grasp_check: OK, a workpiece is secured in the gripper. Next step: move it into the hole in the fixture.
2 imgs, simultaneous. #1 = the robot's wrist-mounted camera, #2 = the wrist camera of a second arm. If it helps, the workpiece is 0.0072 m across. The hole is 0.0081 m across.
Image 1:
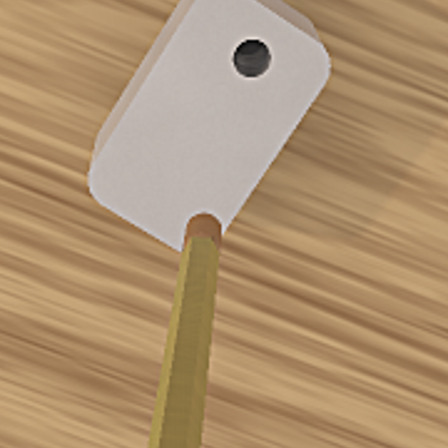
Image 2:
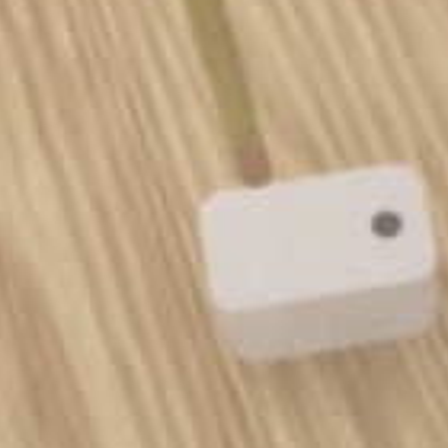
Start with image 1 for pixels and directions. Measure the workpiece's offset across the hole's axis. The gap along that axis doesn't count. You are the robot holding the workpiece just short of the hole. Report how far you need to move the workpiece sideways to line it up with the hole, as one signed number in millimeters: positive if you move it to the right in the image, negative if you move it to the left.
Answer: +10.5 mm
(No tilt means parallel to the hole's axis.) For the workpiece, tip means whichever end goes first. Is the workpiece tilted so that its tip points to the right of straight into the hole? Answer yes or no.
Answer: yes
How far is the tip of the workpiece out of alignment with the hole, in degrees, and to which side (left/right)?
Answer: 3 degrees, right
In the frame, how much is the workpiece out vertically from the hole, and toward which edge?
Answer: 26.2 mm, toward the bottom edge
